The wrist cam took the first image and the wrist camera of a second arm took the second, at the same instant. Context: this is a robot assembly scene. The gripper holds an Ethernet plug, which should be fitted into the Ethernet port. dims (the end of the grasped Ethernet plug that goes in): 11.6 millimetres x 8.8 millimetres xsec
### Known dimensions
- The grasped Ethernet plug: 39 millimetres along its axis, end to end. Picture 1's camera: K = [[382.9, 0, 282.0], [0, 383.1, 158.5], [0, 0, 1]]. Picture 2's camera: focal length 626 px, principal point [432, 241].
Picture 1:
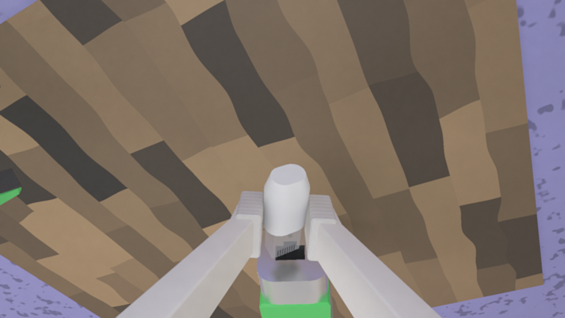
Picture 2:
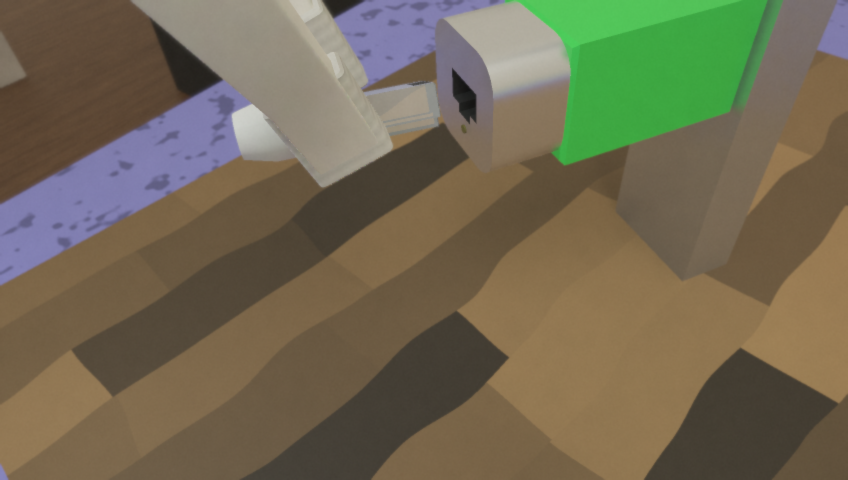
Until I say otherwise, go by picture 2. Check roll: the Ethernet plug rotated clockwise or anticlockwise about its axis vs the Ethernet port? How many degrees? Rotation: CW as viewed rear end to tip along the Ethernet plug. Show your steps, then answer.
Across its tip, its midline runs from [428, 75] to [436, 119]
Matched to the Ethernet port, that would run from [431, 78] to [433, 116]
So it's rolled about 28° anticlockwise
So: 28° anticlockwise

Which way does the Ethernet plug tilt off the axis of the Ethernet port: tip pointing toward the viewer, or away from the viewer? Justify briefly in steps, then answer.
If it were straight, the Ethernet plug would be seen about 72° from end-on
It's seen about 79° from end-on
Its rear end leans 79 - 72 = 7° away from the viewer, so its tip points toward the viewer
So: toward

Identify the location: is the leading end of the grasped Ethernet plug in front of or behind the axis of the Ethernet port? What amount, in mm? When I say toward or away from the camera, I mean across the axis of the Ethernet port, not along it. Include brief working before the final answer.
Picture 2: tip at [432, 97], Ethernet port at [464, 95]
Picture 1: tip at [281, 247], Ethernet port at [290, 252]
Let g be the gap along the axis, d the offset away from picture 2's camera, and s the offset downward in picture 2
s ≈ -1.3 mm
In picture 2 it looks 6.3 mm out along the axis: 0.94 g + 0.35 d = 6.3
In picture 1 it looks -3.0 mm across the axis (right is positive): 0.87 d - 0.49 s = -3.0
Solving: g = 8.3 mm, d = -4.2 mm
So: 4.2 mm in front

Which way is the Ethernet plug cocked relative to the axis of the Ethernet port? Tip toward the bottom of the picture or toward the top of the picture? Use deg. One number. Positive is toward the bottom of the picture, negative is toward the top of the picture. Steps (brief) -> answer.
Tip at [432, 97]
30 mm back along its center line: [284, 127]
If it were straight, that would be at [288, 138]
The difference has a component of 11.6 px toward the top of the picture
At about 5.3 px/mm, that's 11.6 / 5.3 = 2.2 mm
Its rear end leans asin(2.2 / 30) = 4° that way, so its tip points toward the bottom of the picture
So: 4
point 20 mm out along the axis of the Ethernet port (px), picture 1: [286, 220]
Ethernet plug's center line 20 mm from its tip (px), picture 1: [284, 213]
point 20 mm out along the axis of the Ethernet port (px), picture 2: [375, 120]
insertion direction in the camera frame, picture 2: [0.92, -0.31, 0.24]
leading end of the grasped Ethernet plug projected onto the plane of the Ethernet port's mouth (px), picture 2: [469, 87]
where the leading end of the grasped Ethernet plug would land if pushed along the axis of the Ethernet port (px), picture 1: [283, 259]

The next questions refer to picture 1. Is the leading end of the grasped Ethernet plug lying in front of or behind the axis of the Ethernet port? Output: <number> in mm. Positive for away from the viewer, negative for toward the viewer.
-3.1

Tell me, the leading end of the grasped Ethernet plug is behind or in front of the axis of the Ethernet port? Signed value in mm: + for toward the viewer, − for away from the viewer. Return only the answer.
3.1
